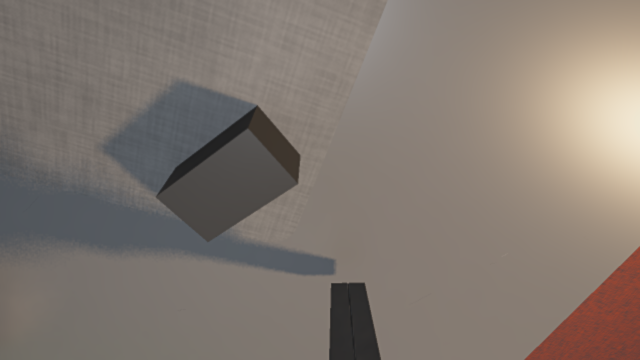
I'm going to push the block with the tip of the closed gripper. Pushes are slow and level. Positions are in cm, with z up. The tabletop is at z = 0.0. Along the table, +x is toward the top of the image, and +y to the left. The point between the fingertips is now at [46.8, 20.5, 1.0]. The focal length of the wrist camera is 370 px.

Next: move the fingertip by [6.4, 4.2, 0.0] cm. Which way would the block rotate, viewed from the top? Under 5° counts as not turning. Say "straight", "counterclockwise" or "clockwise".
counterclockwise
